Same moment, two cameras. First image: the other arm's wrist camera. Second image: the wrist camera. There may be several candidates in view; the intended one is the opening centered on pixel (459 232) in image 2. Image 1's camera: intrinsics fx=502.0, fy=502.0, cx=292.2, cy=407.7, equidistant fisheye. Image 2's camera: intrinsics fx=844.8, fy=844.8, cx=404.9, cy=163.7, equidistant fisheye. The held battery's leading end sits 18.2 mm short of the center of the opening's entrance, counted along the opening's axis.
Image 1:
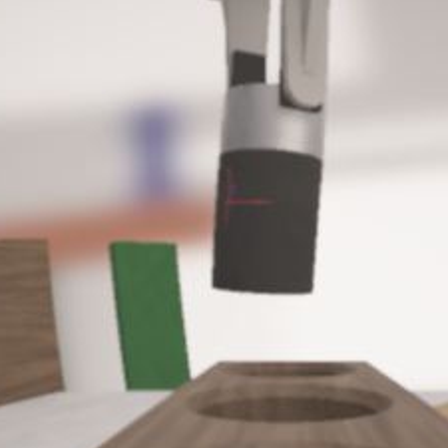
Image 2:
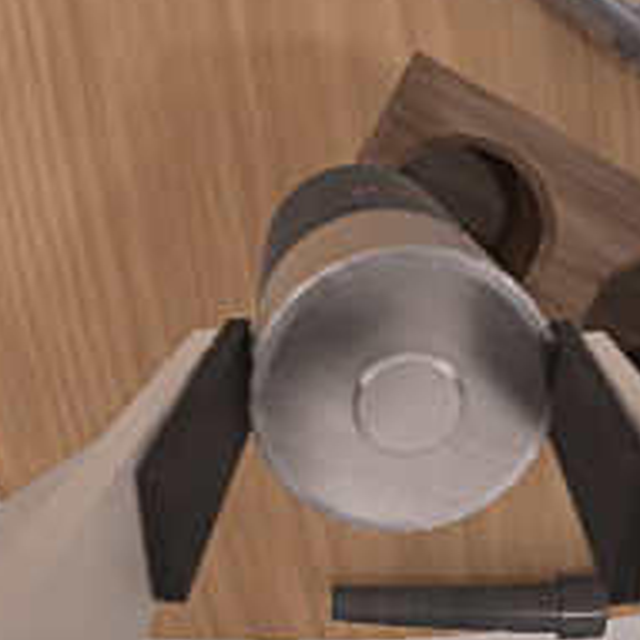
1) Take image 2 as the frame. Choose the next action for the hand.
Tilt the held battery's back end 7.5° left, pivoting on its leading end. Move the held battery 15 mm right and 1 mm toward the bottom of the picture. Then guide it straight in.
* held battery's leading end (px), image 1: (262, 290)
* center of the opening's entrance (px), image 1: (289, 368)
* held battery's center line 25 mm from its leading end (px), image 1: (268, 192)
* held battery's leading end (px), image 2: (357, 256)
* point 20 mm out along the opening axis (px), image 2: (468, 264)
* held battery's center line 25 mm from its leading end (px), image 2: (376, 310)
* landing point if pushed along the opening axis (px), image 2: (363, 228)
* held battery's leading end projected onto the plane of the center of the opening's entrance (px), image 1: (262, 362)
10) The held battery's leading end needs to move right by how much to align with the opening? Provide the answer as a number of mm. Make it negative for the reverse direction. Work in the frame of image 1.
6
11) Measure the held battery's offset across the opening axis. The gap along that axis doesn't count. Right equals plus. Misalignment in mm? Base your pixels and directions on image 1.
-6 mm
